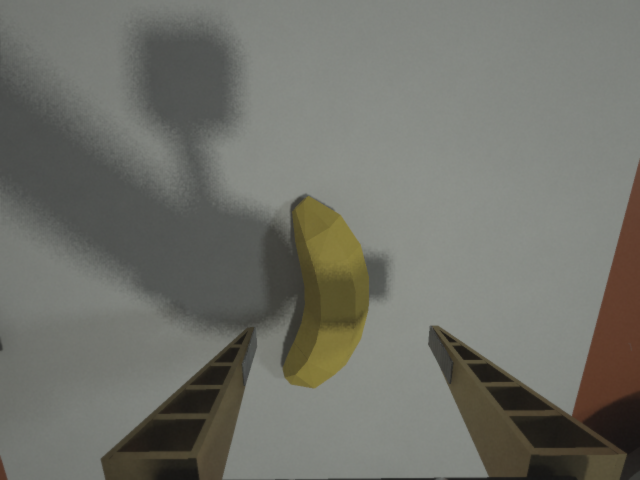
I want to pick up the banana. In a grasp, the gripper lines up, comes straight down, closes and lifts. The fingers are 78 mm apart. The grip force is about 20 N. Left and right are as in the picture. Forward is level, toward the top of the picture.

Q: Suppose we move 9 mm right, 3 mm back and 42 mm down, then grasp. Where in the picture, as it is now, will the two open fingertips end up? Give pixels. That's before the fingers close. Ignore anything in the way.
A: (284, 300) and (421, 299)

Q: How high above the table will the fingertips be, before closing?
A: 8 mm

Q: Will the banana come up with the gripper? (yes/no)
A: yes
